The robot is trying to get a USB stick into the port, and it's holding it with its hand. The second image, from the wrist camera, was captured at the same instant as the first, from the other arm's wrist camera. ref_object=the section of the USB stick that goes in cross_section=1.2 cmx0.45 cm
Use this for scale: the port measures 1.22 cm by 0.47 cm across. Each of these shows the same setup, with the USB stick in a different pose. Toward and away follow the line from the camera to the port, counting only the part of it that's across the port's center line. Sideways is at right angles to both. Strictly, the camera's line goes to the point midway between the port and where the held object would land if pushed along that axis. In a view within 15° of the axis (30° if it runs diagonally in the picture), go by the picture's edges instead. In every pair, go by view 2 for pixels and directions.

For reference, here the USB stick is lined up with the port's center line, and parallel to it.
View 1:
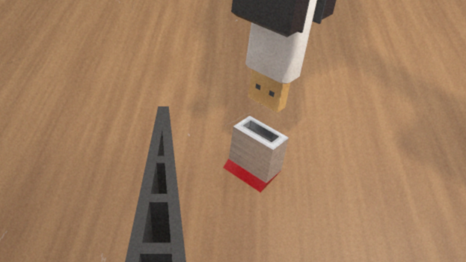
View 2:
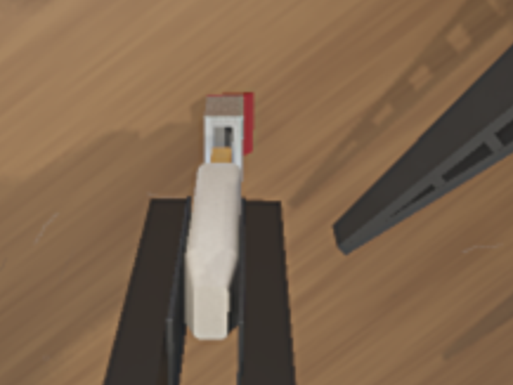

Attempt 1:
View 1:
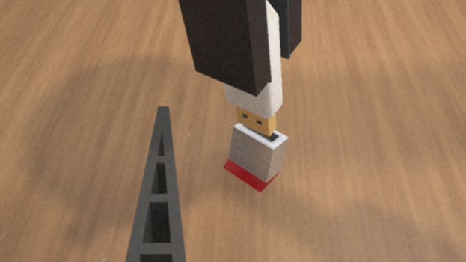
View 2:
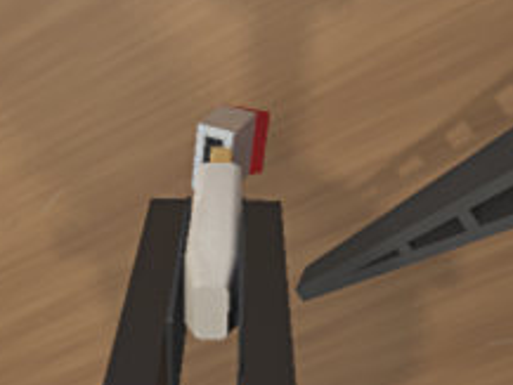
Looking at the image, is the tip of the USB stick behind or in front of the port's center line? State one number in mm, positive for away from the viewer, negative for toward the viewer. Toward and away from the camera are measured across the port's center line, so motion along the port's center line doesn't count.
-3.2
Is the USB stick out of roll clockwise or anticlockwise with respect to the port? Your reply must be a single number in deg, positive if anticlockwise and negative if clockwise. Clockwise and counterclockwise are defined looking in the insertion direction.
+5
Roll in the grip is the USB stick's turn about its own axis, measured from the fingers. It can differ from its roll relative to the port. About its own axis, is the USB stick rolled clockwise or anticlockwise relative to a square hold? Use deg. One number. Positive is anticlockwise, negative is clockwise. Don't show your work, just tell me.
0

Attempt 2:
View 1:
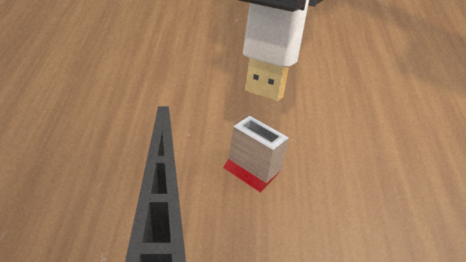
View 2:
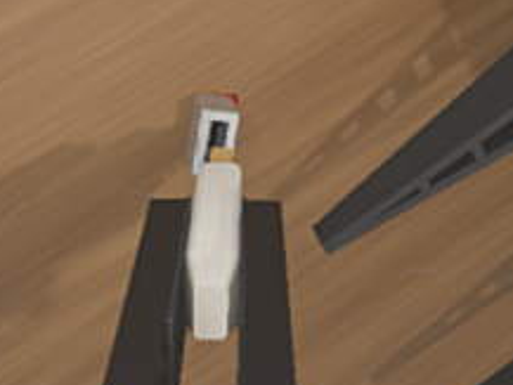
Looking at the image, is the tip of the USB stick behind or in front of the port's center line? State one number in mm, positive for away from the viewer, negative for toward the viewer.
+1.3
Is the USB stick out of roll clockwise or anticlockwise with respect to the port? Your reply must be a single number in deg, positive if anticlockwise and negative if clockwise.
+9
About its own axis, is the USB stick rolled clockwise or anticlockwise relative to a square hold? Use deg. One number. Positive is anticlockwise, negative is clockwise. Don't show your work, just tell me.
0
